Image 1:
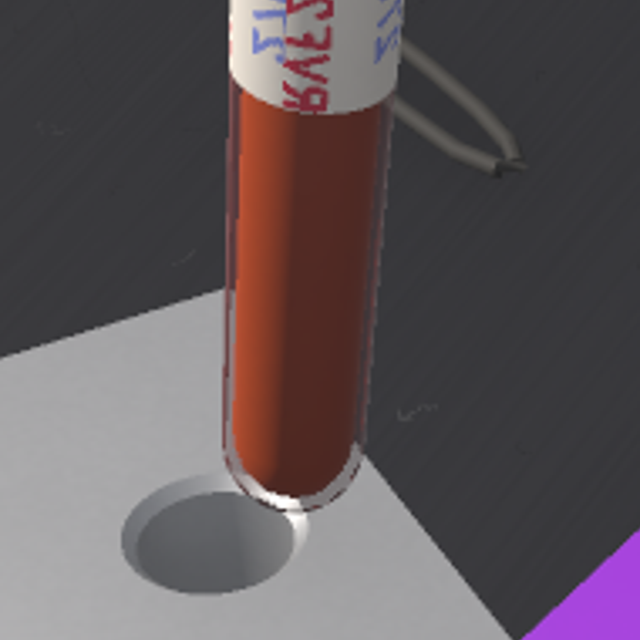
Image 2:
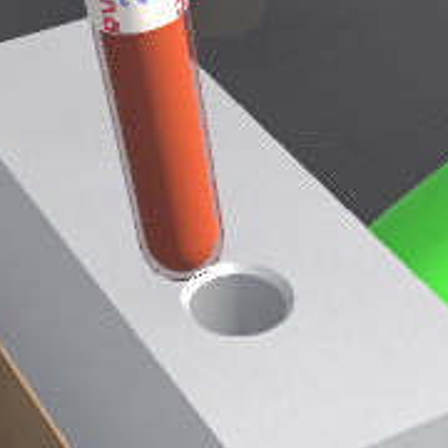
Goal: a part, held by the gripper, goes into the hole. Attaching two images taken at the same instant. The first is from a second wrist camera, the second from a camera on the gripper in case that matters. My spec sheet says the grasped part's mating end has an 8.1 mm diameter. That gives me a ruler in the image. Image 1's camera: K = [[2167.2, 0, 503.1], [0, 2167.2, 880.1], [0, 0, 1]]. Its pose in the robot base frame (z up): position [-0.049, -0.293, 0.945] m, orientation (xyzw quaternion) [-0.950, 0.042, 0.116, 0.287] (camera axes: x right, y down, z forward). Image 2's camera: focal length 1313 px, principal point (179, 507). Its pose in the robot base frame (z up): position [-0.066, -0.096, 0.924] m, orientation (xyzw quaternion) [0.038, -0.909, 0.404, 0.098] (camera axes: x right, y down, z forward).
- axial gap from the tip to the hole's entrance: 3 mm
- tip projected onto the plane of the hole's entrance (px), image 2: (188, 296)
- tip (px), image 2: (187, 271)

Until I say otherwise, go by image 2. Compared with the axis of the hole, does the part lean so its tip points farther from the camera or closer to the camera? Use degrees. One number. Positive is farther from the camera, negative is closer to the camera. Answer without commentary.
-0.8

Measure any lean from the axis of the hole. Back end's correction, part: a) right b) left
a

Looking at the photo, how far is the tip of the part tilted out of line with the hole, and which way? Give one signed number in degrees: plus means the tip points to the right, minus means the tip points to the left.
7.8°
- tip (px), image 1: (290, 495)
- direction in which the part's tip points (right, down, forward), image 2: [0.15, 0.66, 0.74]
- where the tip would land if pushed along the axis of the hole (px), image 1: (295, 535)

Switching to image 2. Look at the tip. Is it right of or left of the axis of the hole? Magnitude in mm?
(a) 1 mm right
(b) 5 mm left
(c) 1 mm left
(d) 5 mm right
b
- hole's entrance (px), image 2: (237, 298)
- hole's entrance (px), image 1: (214, 532)
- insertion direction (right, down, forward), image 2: [0.02, 0.65, 0.76]
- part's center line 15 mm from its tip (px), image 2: (162, 135)
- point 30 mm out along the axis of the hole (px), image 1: (141, 57)
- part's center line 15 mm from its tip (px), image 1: (302, 276)

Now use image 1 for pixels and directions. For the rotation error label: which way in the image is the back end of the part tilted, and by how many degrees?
Right, 7.5°

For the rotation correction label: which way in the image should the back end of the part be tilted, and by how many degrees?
Left, 7.5°

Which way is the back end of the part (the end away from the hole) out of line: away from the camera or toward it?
Toward it

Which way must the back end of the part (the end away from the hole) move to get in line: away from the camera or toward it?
Away from the camera
